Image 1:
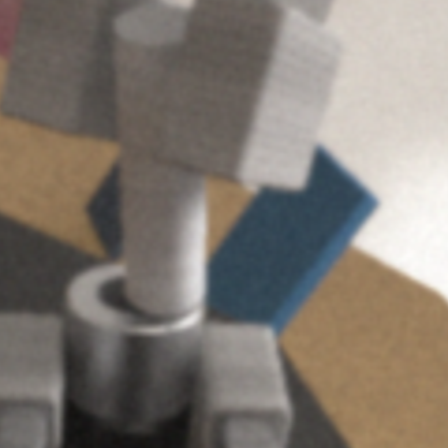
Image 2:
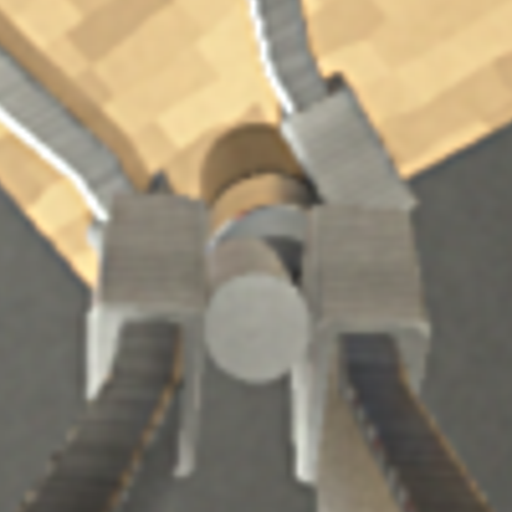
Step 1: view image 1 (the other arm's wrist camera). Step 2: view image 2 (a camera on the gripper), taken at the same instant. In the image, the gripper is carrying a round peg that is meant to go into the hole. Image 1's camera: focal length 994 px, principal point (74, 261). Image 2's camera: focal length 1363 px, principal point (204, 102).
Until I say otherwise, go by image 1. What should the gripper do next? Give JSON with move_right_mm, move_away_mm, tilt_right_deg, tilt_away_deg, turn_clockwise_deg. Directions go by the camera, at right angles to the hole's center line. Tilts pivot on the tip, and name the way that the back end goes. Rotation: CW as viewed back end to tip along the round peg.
{"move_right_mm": -3.8, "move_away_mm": 2.4, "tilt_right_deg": 5, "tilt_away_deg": 11, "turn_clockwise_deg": 0}
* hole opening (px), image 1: (135, 294)
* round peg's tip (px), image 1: (164, 289)
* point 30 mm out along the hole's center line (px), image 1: (152, 80)
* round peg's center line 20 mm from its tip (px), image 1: (162, 160)
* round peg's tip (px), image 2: (241, 279)
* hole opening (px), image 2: (276, 276)
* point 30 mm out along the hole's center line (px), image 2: (294, 370)
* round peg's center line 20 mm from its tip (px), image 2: (248, 301)
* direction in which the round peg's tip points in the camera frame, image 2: [-0.01, 0.01, 1.00]
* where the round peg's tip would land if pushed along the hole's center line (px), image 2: (240, 272)
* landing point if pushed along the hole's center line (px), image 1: (162, 305)
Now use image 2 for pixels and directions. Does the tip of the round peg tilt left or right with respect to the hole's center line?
left
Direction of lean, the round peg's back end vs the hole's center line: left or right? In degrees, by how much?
1.9 deg right
